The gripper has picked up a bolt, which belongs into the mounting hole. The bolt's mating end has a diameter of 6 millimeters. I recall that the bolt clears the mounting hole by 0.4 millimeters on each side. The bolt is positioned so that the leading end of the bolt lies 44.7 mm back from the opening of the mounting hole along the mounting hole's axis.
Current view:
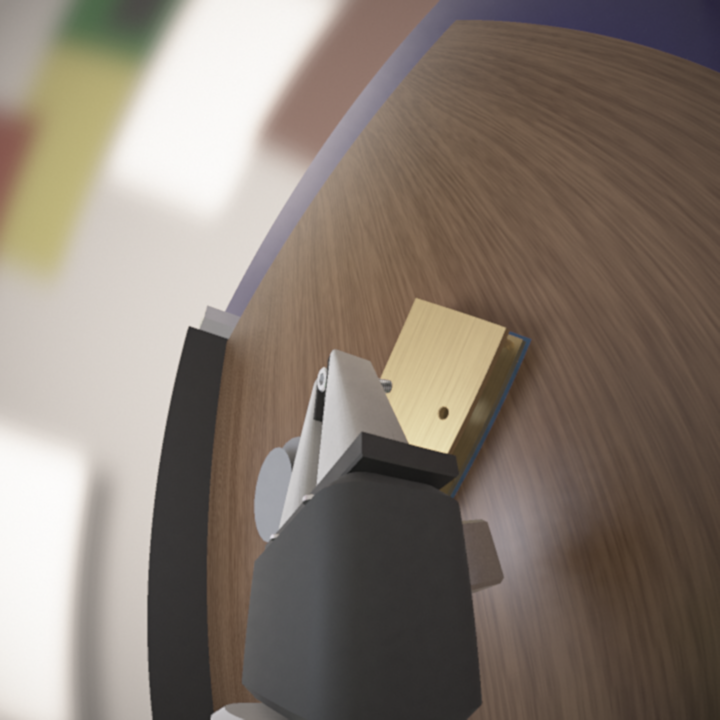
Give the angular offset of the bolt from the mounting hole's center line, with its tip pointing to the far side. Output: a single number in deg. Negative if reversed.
-9
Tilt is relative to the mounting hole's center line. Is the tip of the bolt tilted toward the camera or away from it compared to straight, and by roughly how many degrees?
Toward the camera, 9°
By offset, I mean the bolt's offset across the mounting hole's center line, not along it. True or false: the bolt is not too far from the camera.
True
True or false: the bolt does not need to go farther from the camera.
False
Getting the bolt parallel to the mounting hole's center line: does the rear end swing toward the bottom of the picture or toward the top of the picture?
up
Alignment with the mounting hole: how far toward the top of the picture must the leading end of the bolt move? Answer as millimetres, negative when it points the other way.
-5.1
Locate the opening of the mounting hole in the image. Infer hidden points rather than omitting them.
[443, 413]
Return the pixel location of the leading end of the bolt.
[389, 386]
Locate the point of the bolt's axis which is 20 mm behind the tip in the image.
[346, 382]
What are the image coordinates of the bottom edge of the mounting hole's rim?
[441, 419]
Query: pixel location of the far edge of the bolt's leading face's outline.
[385, 385]
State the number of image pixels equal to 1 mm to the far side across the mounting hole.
1.5
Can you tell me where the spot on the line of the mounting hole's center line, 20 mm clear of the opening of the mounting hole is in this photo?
[417, 406]
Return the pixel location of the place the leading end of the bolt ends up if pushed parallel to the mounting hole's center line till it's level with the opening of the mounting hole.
[451, 404]
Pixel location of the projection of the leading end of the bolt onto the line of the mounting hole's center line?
[380, 396]
